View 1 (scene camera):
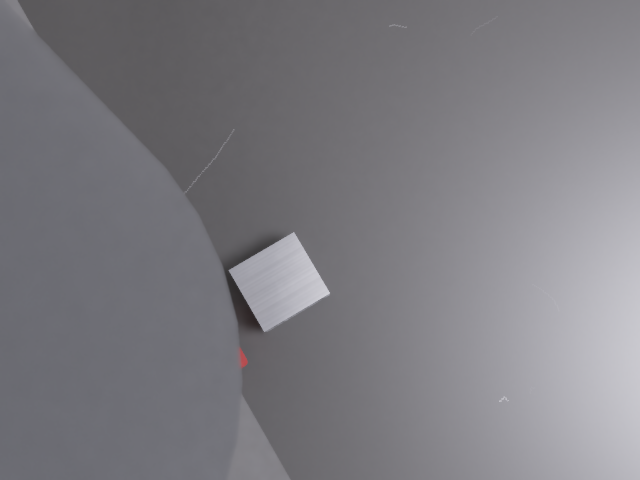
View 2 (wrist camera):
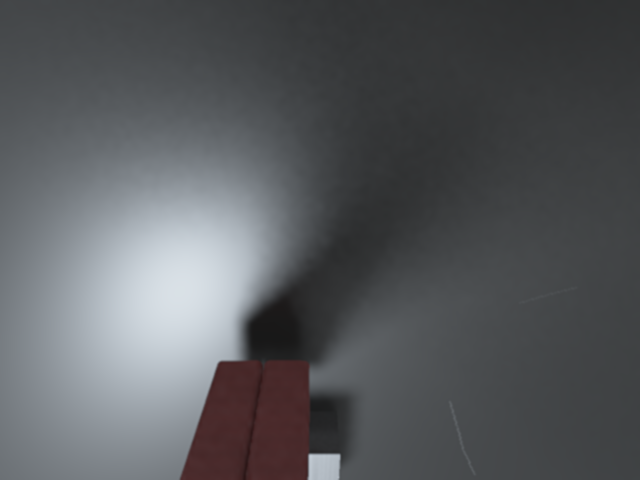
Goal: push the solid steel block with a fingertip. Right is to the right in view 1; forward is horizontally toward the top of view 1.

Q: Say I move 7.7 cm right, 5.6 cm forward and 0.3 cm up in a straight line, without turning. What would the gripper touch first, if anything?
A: The solid steel block
